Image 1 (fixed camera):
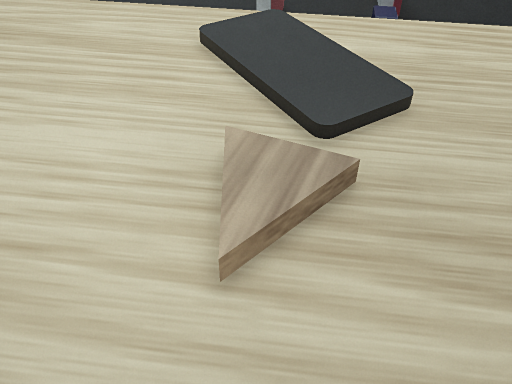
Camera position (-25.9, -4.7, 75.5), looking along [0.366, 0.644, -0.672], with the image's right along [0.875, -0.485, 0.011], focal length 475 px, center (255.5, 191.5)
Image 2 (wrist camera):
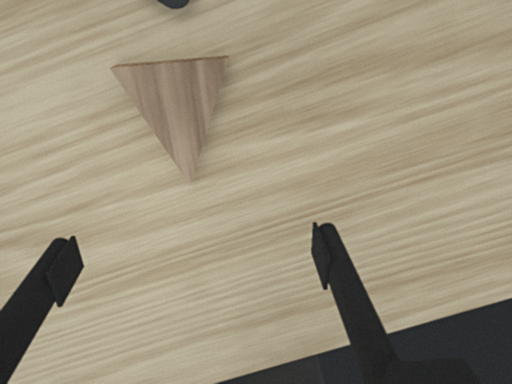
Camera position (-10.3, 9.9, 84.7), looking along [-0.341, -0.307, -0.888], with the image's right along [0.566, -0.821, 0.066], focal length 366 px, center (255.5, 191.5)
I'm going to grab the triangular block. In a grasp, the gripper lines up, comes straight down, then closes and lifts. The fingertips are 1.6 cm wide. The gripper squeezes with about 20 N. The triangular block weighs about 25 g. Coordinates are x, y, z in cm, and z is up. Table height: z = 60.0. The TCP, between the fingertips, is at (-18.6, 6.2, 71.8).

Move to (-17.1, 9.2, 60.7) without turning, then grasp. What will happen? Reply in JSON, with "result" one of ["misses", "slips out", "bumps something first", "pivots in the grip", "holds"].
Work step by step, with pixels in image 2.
Open fingertips: (106, 111) and (256, 105)
Their height above the table: 0.7 cm
Way in: clear.
The fingers overlap it by 0.7 cm from their tips.
Width at the pads: 5.1 cm
Once gripped, the pads press on it about 25° from head-on.
Weight: about 25 g
Center of mass: (178, 105), 0.2 cm horizontally from the middle of where it's gripped
The pads can hold that.
Answer: {"result": "holds"}
